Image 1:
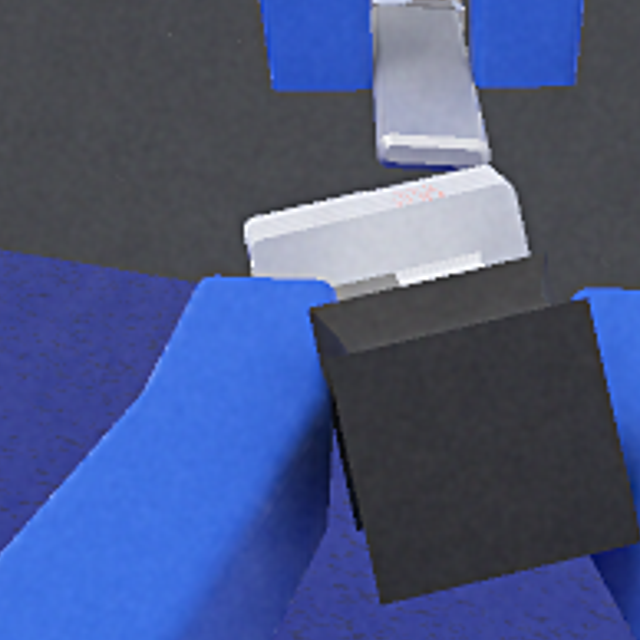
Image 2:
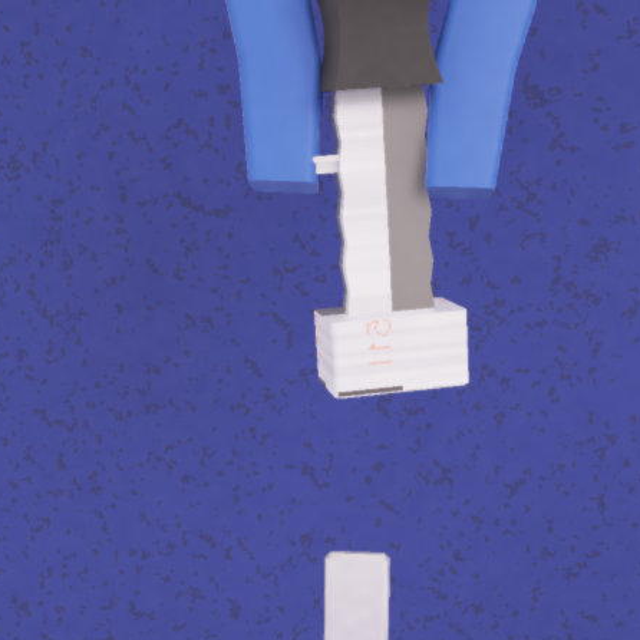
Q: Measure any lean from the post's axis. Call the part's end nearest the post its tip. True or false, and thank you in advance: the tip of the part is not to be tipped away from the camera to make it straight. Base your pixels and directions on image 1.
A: True
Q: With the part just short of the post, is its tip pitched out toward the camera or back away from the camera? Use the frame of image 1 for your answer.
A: Back away from the camera
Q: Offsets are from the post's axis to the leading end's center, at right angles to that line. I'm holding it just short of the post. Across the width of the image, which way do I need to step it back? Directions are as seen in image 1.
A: To the right.
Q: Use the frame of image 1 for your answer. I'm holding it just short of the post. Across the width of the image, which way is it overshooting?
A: To the left.
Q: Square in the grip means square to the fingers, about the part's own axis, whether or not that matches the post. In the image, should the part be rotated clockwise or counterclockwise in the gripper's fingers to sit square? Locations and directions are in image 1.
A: clockwise
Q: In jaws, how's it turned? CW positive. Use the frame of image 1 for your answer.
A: -14°
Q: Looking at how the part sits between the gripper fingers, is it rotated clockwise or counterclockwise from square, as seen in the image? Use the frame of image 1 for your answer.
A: Counterclockwise
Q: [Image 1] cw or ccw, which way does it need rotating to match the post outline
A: cw
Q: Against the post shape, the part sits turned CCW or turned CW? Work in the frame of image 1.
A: CCW
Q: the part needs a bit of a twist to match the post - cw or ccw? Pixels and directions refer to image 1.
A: cw
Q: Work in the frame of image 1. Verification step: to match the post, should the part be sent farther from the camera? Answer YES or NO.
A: NO
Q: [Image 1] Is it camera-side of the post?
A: No.
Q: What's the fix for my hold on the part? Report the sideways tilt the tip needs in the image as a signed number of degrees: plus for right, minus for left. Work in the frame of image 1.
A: 5°
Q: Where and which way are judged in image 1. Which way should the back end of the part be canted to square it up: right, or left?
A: It should be canted left.
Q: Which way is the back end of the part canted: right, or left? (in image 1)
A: It's canted right.
